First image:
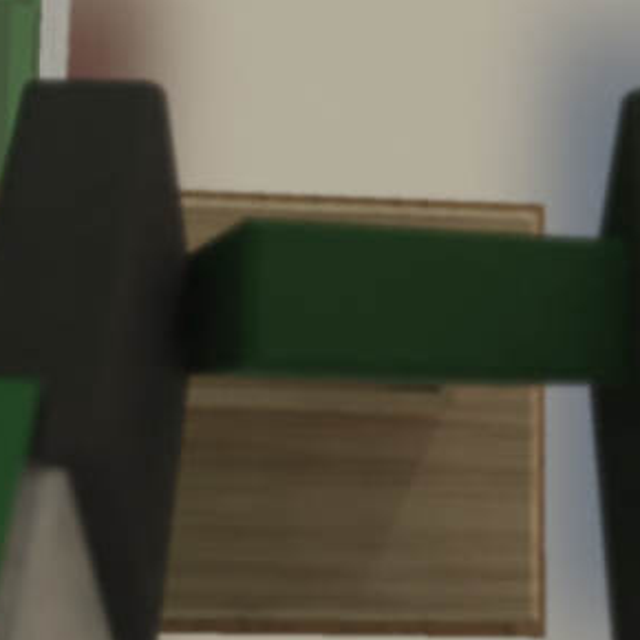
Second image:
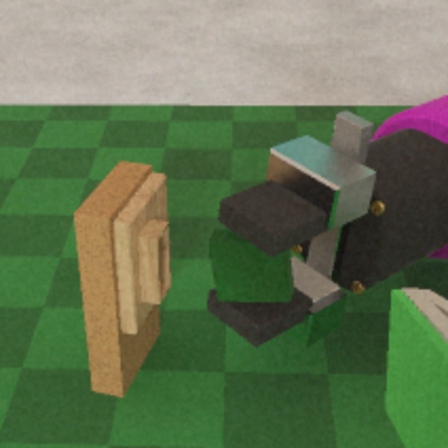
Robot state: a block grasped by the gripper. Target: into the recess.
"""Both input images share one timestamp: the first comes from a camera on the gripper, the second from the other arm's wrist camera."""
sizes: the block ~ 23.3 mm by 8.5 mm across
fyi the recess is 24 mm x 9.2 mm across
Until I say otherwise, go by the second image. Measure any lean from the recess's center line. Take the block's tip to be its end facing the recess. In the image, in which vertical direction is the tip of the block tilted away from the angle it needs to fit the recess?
Down

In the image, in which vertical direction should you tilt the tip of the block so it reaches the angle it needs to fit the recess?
Up

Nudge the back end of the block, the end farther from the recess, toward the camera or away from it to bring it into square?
Away from it

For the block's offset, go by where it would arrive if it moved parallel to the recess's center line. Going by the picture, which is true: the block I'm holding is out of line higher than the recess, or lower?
higher

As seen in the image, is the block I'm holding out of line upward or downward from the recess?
upward
